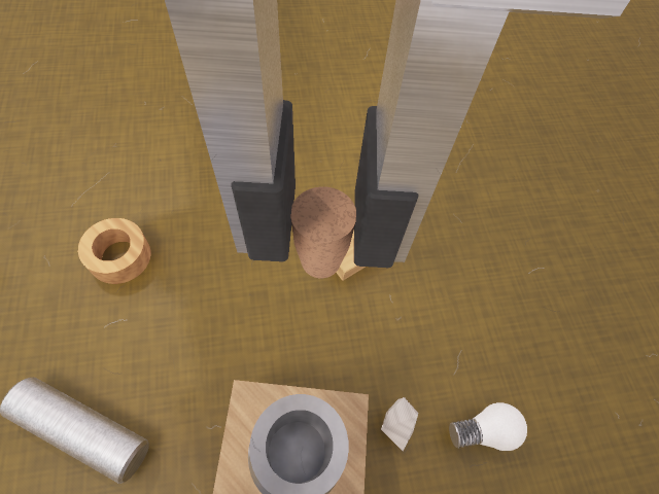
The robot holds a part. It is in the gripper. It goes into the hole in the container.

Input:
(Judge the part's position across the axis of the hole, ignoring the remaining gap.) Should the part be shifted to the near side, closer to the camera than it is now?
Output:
Yes
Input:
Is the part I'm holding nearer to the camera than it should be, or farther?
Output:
It's farther than it should be.
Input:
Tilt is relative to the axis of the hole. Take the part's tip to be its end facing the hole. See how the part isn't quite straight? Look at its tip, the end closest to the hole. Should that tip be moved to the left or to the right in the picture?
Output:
Left
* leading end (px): [321, 260]
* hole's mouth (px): [299, 445]
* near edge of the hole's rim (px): [292, 483]
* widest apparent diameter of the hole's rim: 74 px
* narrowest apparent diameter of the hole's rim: 67 px
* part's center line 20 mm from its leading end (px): [323, 219]
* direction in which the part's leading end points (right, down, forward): [-0.04, 0.48, 0.87]
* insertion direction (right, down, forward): [-0.09, 0.46, 0.88]
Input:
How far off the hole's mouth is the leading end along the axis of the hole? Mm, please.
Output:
Unclear when looking along the axis: about 0 to 2 mm. A side view would settle it.
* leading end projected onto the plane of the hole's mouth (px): [320, 261]
